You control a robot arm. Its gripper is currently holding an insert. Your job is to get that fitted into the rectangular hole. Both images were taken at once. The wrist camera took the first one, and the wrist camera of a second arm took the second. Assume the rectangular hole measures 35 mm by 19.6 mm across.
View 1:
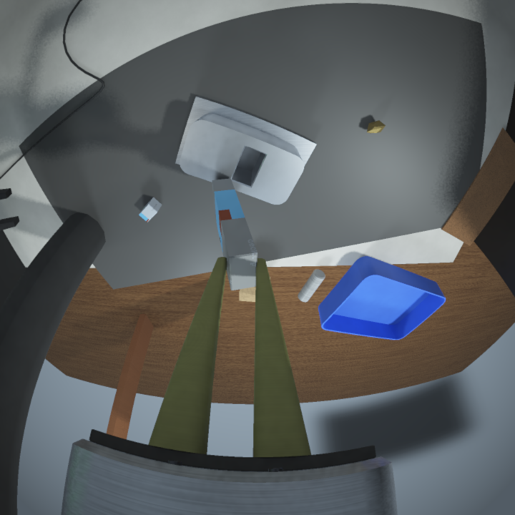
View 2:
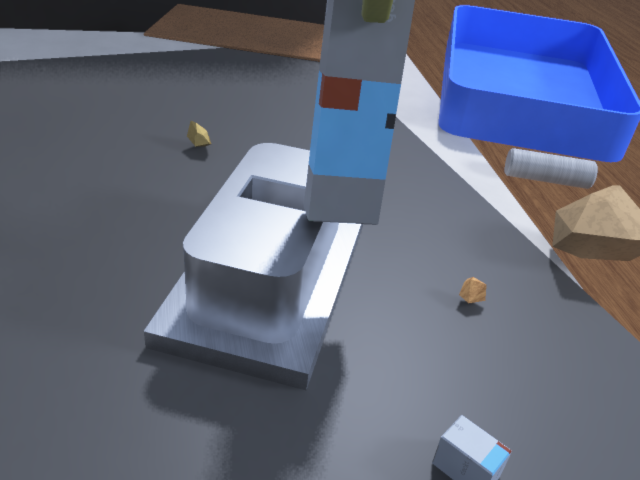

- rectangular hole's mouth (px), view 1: (248, 167)
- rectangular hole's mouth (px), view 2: (279, 192)
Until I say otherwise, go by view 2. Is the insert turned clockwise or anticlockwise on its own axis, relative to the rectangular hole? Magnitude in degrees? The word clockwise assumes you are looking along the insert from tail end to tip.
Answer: anticlockwise, 21 degrees
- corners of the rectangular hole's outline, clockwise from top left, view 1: (245, 146), (265, 154), (250, 186), (231, 179)
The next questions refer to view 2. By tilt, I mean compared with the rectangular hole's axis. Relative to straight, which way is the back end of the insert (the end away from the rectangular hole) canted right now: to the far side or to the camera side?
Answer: Far side
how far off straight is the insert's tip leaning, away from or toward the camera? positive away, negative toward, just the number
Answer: -15°
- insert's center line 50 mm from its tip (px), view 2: (354, 110)
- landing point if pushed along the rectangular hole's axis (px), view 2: (339, 222)
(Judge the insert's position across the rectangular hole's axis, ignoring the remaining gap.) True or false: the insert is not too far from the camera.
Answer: True
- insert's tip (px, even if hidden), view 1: (221, 194)
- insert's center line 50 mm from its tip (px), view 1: (230, 225)
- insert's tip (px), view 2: (340, 216)
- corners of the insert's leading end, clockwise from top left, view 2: (305, 208), (368, 212), (375, 224), (309, 221)
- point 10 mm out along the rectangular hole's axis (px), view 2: (280, 175)
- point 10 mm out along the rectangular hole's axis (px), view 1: (247, 171)
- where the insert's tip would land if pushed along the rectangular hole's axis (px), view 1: (222, 192)
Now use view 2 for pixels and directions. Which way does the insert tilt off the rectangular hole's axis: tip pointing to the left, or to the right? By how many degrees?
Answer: left, 1 degree
